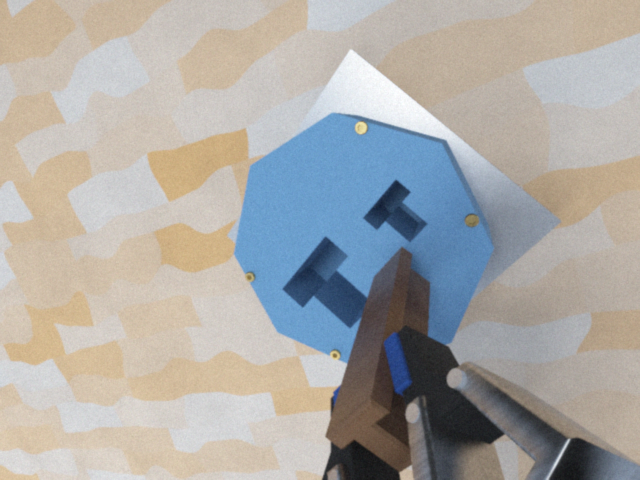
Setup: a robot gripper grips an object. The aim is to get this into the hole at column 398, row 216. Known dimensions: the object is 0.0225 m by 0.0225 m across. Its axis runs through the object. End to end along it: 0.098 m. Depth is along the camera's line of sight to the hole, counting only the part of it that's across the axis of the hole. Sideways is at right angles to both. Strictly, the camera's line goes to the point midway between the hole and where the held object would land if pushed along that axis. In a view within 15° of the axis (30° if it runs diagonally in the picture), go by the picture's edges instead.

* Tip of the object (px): (405, 274)
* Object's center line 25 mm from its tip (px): (401, 301)
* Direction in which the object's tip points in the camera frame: [0.27, -0.40, 0.87]
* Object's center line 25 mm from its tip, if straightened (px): (397, 294)
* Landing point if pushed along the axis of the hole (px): (406, 271)
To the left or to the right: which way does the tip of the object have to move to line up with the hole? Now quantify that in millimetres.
16 mm left
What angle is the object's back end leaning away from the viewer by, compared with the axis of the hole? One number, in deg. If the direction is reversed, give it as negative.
+6.0
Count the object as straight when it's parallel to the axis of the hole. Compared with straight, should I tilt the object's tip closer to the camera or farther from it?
Farther from the camera.
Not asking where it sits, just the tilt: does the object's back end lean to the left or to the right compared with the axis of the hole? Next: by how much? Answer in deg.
6.8° right
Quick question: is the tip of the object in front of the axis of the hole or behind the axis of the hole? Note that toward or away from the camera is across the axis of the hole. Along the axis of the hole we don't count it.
Behind
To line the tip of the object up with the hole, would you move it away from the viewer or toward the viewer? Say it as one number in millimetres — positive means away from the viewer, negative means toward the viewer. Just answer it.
-24
